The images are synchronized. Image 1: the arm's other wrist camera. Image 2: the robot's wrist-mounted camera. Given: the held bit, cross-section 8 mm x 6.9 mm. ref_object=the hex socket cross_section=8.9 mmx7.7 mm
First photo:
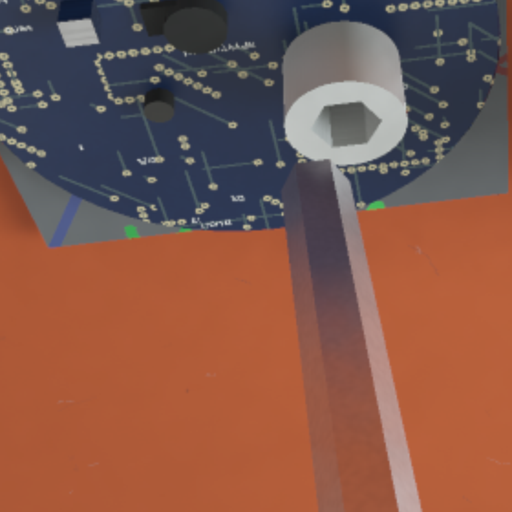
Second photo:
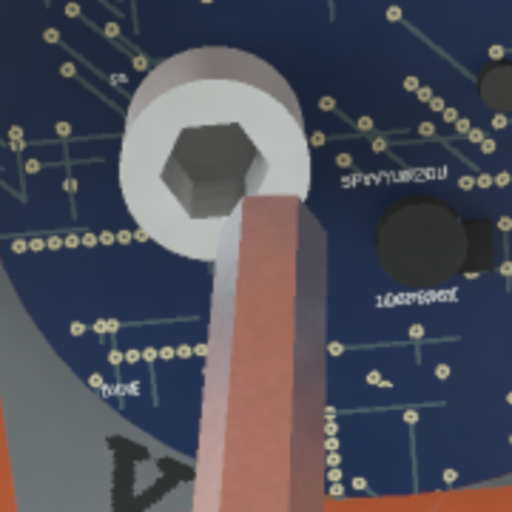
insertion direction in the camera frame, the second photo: [0.03, -0.29, 0.96]
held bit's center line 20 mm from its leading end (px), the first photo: [332, 290]
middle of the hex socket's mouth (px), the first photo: [346, 124]
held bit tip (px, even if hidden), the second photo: [272, 229]
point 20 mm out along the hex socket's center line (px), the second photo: [216, 261]
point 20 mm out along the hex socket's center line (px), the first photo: [357, 257]
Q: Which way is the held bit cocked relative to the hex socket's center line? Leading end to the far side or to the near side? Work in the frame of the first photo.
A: far side
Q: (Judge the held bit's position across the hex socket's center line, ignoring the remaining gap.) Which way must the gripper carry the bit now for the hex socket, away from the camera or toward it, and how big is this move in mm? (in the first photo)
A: Away from the camera, 1 mm.
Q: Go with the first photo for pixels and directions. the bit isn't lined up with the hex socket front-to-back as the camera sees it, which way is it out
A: forward, toward the camera
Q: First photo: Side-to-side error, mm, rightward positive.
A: -4 mm
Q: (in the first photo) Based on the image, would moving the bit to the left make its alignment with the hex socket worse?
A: Yes
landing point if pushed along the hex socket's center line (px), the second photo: [267, 185]
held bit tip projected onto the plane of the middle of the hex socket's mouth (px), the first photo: [311, 120]
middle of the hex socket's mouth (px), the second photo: [214, 171]
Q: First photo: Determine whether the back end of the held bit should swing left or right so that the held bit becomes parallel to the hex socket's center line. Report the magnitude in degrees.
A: left, 3.9°
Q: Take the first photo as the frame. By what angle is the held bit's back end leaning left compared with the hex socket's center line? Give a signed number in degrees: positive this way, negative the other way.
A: -3.9
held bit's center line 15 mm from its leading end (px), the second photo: [265, 366]
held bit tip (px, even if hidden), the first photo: [315, 184]
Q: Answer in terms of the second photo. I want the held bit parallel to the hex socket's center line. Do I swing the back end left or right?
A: right
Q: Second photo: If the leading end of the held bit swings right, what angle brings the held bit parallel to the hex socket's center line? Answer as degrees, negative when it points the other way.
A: -4.6
